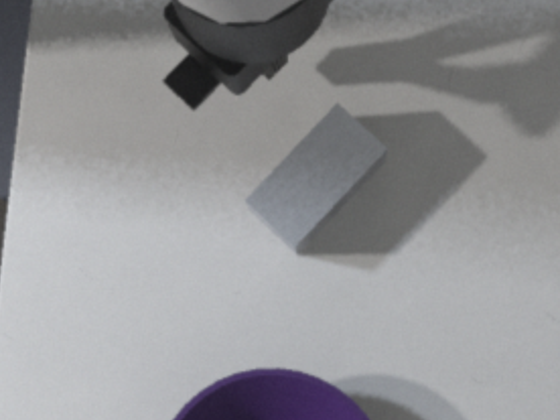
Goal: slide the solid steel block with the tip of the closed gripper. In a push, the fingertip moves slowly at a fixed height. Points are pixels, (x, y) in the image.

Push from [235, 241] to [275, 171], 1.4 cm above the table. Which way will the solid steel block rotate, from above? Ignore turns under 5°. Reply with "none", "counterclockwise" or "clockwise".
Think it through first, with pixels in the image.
In the image, it goes mostly up.
The center of mass is at [316, 180].
The push's line passes left of the center of mass.
Pushing up, left of the center of mass, turns it clockwise.
Answer: clockwise
